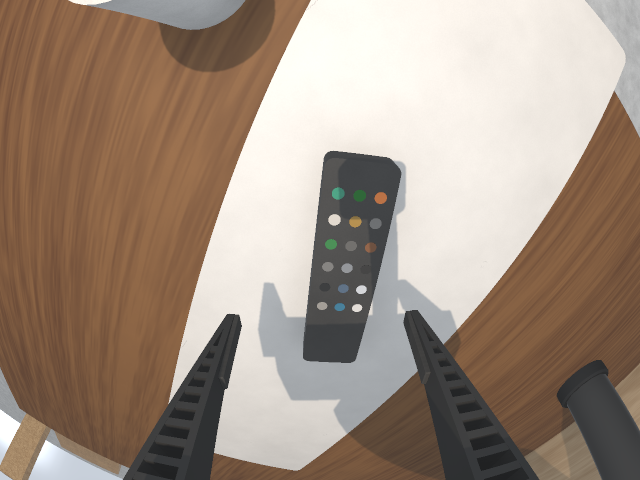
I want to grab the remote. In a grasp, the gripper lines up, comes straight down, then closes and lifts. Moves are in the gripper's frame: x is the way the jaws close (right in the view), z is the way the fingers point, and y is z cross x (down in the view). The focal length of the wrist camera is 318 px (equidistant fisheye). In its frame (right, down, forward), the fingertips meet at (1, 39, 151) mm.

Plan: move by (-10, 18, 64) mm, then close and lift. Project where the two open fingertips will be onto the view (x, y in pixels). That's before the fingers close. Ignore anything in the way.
(248, 275) and (365, 273)

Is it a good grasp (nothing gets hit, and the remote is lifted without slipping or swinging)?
No.
